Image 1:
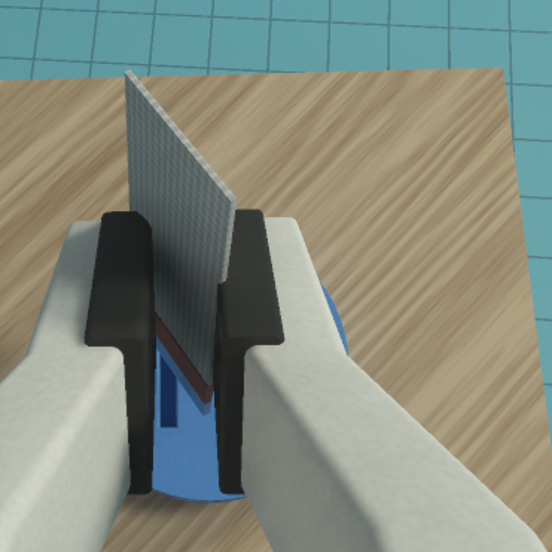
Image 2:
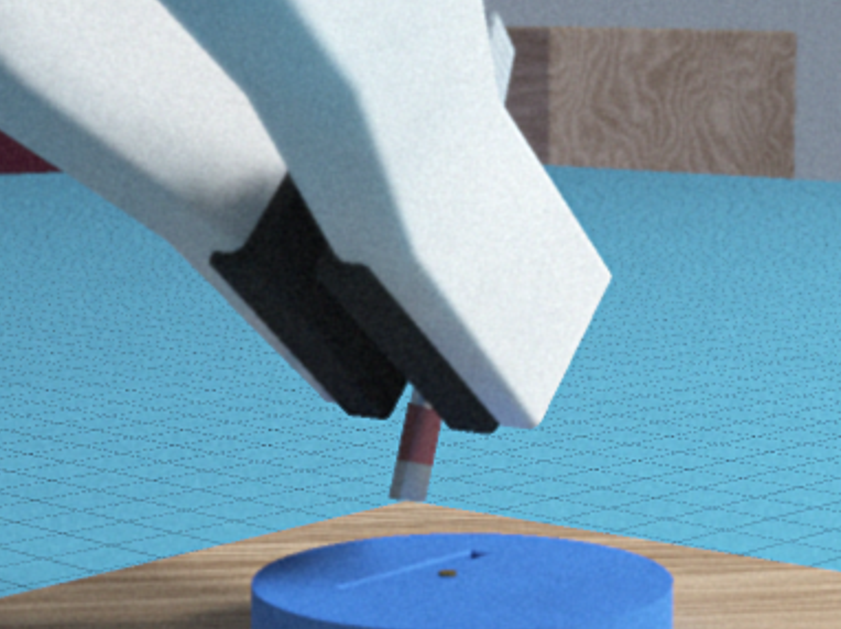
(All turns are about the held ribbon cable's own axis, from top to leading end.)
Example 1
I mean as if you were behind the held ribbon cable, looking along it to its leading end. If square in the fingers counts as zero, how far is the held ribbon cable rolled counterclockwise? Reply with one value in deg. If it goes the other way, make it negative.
+32
